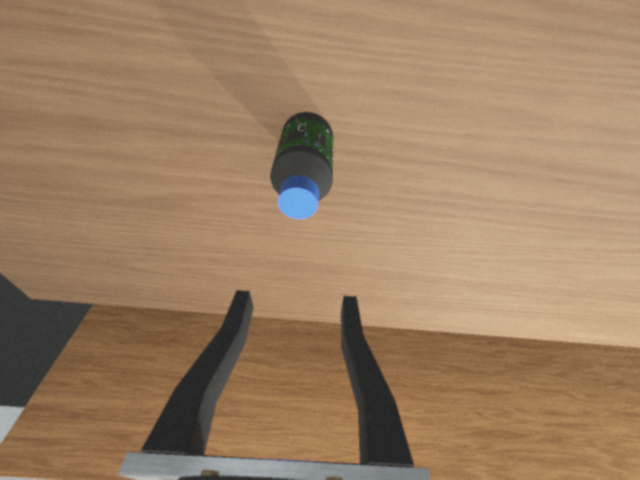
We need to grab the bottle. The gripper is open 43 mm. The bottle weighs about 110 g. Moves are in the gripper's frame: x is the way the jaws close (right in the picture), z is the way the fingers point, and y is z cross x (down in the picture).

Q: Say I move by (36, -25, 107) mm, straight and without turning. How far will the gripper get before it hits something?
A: All the way

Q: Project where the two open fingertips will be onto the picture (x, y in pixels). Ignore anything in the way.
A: (332, 143) and (396, 146)

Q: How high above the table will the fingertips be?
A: 76 mm

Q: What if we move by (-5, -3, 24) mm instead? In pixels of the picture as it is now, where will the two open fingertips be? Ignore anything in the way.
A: (251, 257) and (332, 261)

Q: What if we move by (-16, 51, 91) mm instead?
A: (263, 236) and (315, 239)
